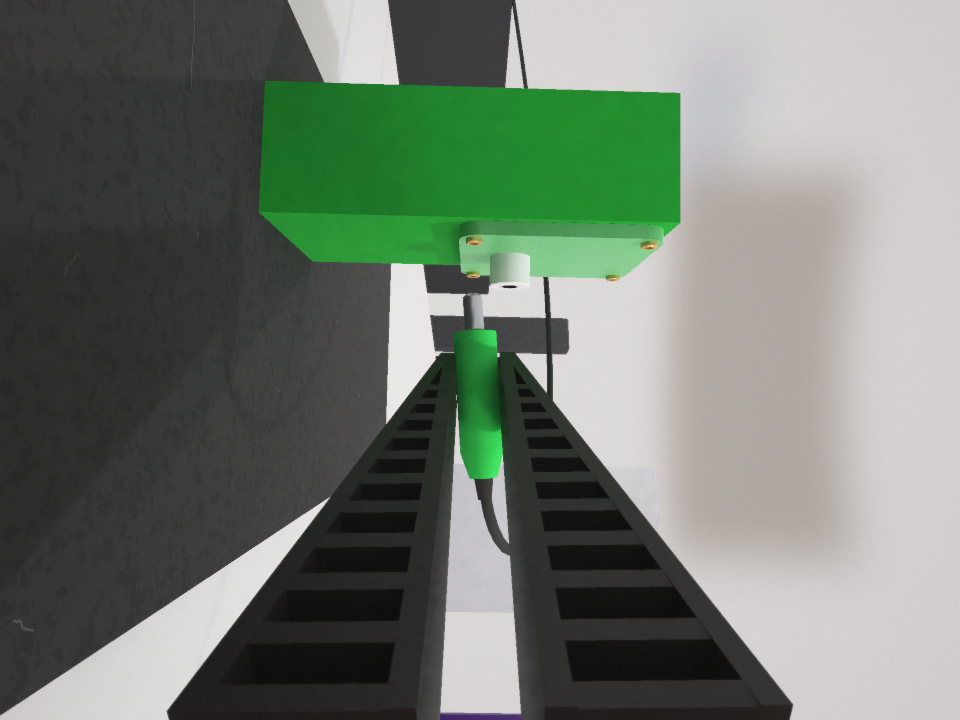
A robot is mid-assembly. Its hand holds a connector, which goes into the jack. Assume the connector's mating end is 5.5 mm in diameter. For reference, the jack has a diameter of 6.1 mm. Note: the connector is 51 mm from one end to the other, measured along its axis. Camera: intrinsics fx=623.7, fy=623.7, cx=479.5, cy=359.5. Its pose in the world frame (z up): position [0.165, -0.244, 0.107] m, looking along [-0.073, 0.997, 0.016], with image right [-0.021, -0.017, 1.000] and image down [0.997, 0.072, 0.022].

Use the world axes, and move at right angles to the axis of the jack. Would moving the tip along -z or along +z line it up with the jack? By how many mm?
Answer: +z, 14.9 mm

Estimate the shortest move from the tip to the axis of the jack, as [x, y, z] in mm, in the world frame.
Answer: [0.0, 71.3, 14.9]

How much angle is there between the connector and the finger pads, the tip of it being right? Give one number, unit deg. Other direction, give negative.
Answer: -3

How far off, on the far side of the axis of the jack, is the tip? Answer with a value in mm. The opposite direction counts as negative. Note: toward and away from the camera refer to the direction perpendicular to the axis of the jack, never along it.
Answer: -71.8

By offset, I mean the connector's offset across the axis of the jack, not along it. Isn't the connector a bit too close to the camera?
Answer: Yes

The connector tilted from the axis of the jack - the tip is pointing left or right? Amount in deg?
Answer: Left, 5°

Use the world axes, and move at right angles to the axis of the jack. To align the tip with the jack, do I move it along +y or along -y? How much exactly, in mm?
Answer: +y, 71.3 mm
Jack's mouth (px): x=509, y=286
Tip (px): x=472, y=294
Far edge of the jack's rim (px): x=509, y=288
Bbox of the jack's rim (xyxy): [501, 285, 517, 288]
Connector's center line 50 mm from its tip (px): x=483, y=472
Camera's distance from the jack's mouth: 25.1 cm
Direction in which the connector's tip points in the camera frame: [-0.06, -1.00, 0.08]
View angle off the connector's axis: 80°
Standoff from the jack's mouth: 16.2 mm
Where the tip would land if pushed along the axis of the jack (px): x=473, y=238
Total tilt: 5°
